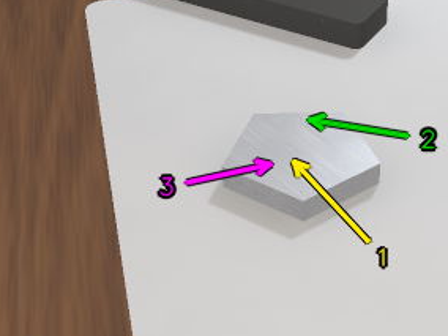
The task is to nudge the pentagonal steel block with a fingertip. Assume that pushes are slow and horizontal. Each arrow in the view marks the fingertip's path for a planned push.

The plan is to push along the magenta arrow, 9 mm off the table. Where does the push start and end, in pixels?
From (187, 182) to (270, 164)

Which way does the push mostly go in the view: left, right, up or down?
right

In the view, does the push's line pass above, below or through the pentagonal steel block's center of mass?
Through it

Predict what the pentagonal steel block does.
It slides along with almost no turn.
